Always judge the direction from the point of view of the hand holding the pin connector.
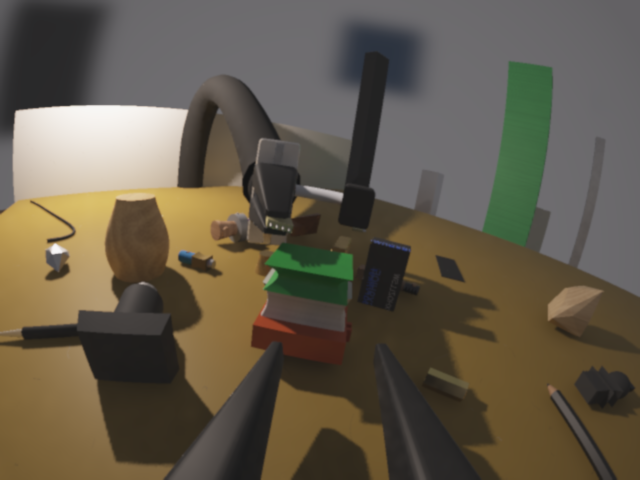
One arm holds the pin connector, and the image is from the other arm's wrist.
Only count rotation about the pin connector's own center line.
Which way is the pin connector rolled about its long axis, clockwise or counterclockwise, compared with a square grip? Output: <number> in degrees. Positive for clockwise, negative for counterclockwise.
-8
